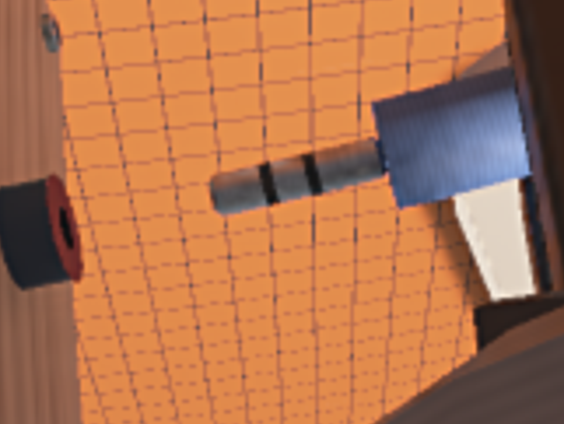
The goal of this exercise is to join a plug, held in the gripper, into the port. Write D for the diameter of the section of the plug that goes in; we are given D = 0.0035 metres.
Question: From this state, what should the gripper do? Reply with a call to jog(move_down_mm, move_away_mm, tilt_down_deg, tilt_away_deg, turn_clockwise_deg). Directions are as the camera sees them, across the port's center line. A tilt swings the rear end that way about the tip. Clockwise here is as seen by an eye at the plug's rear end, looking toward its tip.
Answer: jog(0.0, 0.0, 0, 0, 0)
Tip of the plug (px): [211, 197]
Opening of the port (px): [65, 228]
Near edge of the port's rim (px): [60, 229]
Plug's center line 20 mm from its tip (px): [457, 136]
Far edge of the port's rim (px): [70, 227]
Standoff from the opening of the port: 12.1 mm
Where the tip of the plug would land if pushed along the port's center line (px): [65, 228]
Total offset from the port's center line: 0.0 mm
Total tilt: 0°
